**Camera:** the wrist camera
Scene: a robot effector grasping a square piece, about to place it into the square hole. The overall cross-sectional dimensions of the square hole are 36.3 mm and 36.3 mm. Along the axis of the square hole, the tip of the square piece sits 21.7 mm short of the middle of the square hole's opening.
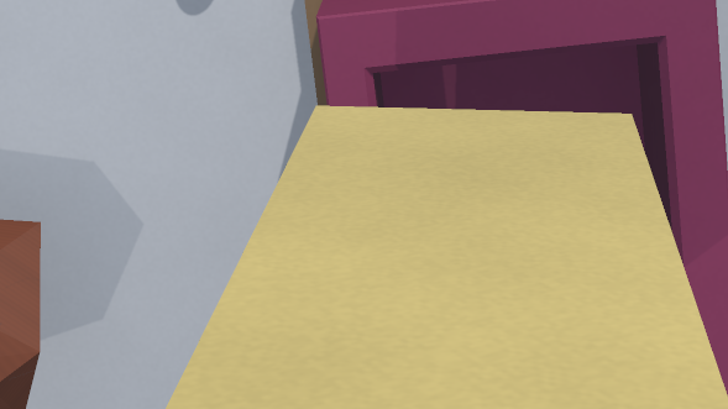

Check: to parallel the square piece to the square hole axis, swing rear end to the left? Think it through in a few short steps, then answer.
Tip at (469, 258)
30 mm back along its center line: (462, 374)
If it were straight, that would be at (482, 367)
The difference has a component of 20.4 px to the left
At about 10.71 px/mm, that's 20.4 / 10.71 = 1.9 mm
Its rear end leans asin(1.9 / 30) = 4° that way, so its tip points to the right
=> No

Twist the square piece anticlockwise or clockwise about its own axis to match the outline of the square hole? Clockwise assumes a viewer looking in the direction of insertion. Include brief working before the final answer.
Across its tip, its midline runs from (316, 253) to (624, 263)
Matched to the square hole, that would run from (318, 270) to (624, 245)
So it's rolled about 7° clockwise
=> Anticlockwise

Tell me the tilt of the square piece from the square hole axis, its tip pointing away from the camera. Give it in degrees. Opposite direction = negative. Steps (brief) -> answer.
If it were straight, the square piece would be seen about 20° from end-on
It's seen about 21° from end-on
Its rear end leans 21 - 20 = 1° further from the camera, so its tip points nearer to the camera
=> -1

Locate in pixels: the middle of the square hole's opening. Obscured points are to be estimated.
(528, 196)

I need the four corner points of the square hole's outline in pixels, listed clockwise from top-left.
(372, 74), (658, 44), (679, 314), (404, 342)

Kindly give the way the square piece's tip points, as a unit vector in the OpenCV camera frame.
[0.06, -0.22, 0.97]

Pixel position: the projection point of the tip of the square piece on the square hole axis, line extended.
(543, 253)

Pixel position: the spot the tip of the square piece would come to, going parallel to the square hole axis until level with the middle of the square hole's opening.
(463, 201)

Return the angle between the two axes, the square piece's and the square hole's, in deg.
4°
